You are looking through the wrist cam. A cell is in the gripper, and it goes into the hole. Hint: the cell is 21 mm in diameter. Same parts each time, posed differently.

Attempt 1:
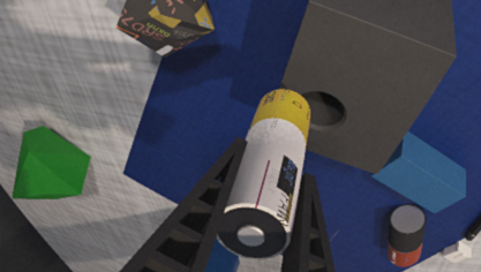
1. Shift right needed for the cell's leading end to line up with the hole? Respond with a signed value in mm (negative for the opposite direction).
14
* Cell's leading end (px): [284, 112]
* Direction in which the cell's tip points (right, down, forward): [0.13, -0.32, 0.94]
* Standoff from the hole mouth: 19 mm

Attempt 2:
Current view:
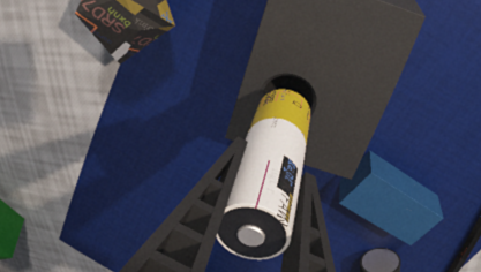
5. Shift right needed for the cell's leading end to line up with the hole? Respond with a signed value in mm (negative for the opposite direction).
0
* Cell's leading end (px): [284, 112]
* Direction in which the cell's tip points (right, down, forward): [0.13, -0.32, 0.94]
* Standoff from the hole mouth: 11 mm

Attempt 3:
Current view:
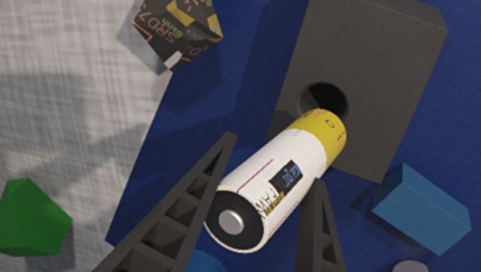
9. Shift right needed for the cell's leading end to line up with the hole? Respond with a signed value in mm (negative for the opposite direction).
-4
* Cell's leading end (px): [321, 133]
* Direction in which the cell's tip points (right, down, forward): [0.41, -0.15, 0.90]
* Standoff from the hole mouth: 29 mm

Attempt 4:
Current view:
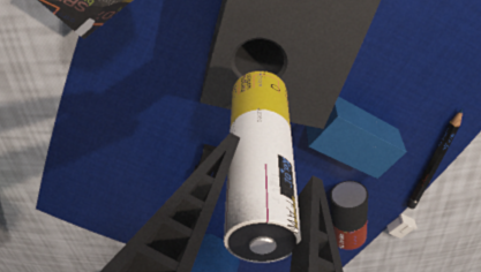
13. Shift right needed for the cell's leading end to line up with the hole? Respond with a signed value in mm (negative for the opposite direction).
0
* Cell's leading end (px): [259, 93]
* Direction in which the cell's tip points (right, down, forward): [-0.05, -0.49, 0.87]
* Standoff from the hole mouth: 23 mm
